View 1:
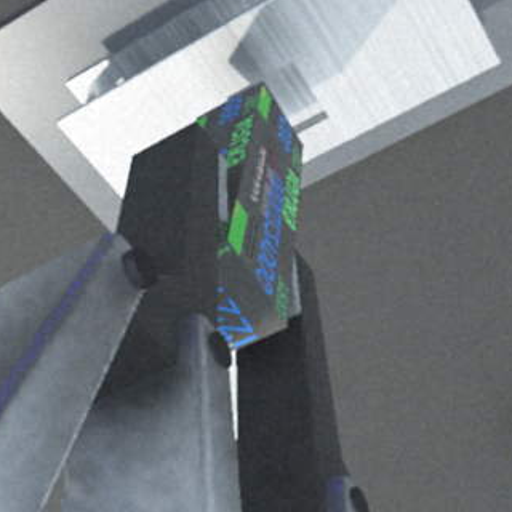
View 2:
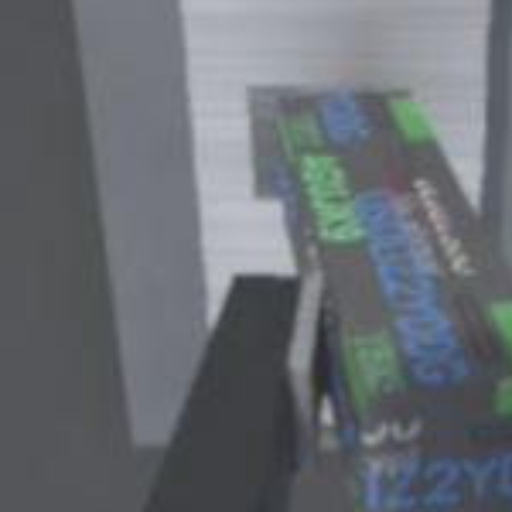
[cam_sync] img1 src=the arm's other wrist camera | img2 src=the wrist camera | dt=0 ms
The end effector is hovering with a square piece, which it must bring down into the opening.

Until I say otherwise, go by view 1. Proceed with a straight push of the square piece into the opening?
No. Swing the square piece's rear end 5.8° right and 10.5° away from the camera, pivoting on its tip. Shift the square piece 6.5 mm right and 2.8 mm away from the camera. Then slide it straight in.
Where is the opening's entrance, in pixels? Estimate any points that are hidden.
[278, 107]
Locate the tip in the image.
[250, 131]
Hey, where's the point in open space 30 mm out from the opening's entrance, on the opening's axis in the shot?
[285, 185]
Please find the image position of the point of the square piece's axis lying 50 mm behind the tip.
[222, 248]
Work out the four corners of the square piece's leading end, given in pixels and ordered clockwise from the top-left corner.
[196, 117], [263, 80], [303, 145], [237, 179]
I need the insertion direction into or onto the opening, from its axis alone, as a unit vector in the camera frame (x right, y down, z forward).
[-0.02, -0.57, 0.82]
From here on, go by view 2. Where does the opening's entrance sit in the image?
[312, 145]
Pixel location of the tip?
[345, 155]
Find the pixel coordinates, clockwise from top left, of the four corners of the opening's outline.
[246, 85], [373, 87], [374, 203], [253, 201]
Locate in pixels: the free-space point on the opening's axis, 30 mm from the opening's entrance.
[291, 246]
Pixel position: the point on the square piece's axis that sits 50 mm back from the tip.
[421, 361]
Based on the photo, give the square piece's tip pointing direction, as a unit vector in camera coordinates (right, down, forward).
[-0.19, -0.54, 0.82]
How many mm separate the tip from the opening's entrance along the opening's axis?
13.4 mm
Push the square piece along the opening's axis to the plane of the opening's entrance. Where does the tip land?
[351, 116]
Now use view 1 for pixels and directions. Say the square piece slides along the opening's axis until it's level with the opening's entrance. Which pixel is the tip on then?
[248, 99]
